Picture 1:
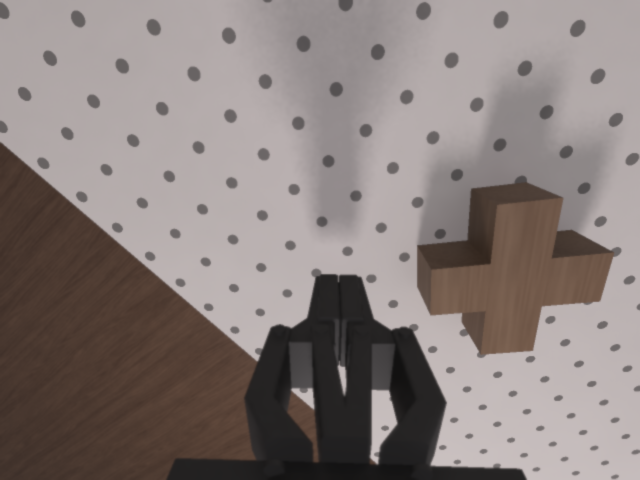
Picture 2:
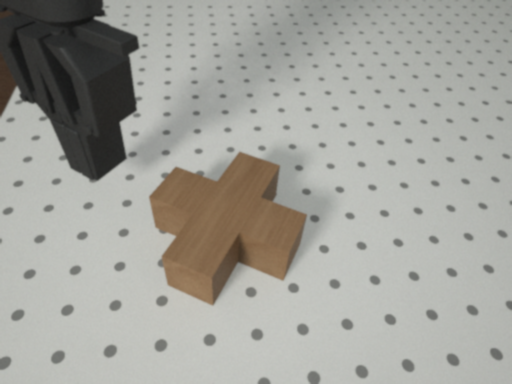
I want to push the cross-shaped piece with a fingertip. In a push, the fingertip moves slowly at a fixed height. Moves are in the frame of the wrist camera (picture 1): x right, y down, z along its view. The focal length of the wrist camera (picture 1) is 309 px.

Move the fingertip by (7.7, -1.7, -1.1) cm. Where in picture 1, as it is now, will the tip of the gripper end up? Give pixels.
(506, 262)

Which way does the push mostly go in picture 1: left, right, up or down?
right

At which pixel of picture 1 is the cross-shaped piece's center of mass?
(502, 271)

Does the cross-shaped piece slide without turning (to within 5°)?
No

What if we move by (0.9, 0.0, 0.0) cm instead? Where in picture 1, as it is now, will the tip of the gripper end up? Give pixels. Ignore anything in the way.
(356, 296)
